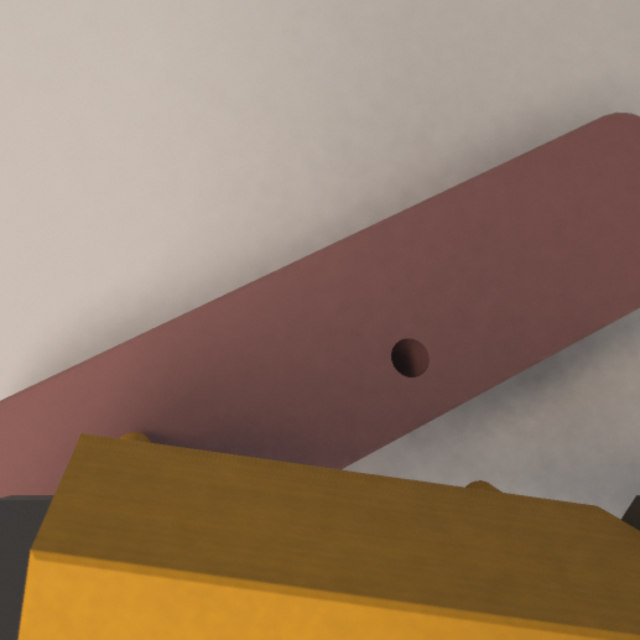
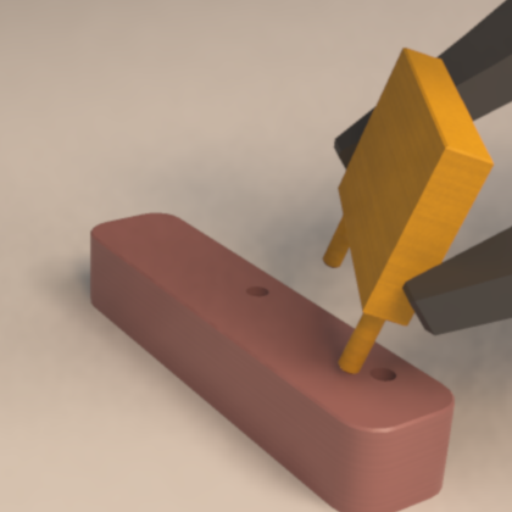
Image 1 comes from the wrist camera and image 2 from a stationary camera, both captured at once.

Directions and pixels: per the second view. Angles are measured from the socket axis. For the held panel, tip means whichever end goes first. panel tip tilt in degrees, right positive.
-18
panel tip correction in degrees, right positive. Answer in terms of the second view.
18
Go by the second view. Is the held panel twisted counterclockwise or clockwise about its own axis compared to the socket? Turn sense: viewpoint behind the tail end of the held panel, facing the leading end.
clockwise
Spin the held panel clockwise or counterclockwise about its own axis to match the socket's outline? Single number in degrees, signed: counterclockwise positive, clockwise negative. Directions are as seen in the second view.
34
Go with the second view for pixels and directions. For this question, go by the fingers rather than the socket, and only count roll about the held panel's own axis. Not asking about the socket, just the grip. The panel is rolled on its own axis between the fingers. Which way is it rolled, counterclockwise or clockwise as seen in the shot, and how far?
Clockwise, 8°
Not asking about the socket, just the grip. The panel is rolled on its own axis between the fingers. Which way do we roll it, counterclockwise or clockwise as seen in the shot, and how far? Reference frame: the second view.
Counterclockwise, 8°
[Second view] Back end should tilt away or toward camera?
away
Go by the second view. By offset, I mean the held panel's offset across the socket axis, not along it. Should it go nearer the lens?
Yes
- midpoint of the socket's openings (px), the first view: [271, 429]
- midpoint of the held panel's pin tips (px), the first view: [306, 473]
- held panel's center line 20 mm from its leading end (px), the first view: [343, 528]
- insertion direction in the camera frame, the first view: [-0.12, 0.25, 0.96]
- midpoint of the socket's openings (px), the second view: [315, 330]
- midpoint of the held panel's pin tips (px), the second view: [338, 312]
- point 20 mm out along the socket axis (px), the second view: [324, 238]
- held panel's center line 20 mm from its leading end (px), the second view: [378, 230]
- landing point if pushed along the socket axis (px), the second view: [337, 322]
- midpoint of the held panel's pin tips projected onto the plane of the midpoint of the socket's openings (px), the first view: [300, 474]
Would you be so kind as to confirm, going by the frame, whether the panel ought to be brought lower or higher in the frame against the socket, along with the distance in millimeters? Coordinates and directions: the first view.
Higher, 6 mm
